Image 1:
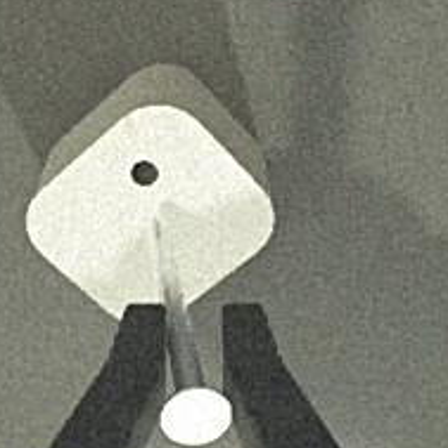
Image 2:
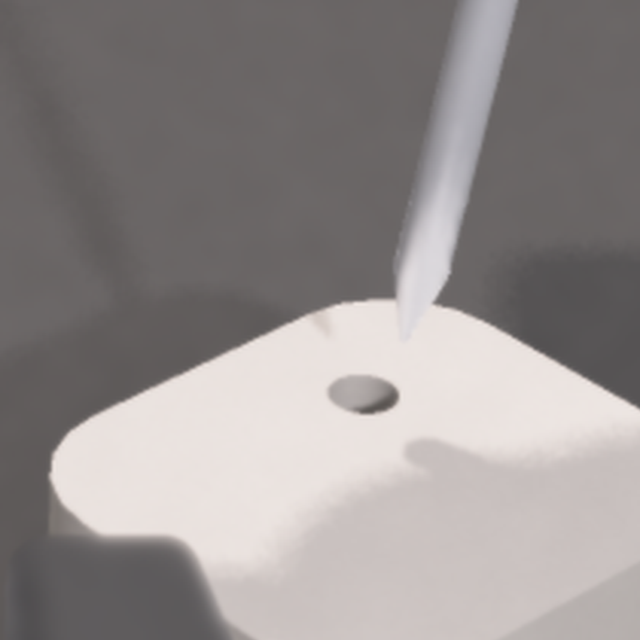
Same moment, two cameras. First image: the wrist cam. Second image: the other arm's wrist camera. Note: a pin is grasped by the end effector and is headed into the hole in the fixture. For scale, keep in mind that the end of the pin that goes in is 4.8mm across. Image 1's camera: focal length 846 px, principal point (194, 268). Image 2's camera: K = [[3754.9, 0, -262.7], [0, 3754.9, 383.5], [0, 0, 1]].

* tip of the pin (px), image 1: (154, 217)
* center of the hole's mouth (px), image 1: (144, 173)
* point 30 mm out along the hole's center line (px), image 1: (136, 235)
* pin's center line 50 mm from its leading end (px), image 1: (181, 347)
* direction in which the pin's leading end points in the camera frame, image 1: [-0.13, -0.50, 0.86]
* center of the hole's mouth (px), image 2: (363, 394)
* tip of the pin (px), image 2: (403, 340)
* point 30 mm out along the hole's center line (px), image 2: (386, 106)
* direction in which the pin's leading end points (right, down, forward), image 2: [-0.11, 0.82, 0.56]
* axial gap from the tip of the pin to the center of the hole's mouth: 10.0 mm
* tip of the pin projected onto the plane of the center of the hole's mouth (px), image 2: (395, 433)
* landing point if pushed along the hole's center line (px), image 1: (156, 198)
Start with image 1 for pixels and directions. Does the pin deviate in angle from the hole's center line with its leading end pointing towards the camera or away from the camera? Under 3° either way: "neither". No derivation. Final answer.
neither
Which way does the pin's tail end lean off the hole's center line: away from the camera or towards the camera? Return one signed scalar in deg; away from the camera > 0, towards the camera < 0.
-1
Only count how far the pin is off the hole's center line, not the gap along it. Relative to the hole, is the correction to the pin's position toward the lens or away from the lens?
Toward the lens
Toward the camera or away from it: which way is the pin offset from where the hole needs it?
Away
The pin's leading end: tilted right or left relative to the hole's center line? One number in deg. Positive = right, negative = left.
-8
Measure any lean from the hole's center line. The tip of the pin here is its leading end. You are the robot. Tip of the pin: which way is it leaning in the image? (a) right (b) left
b
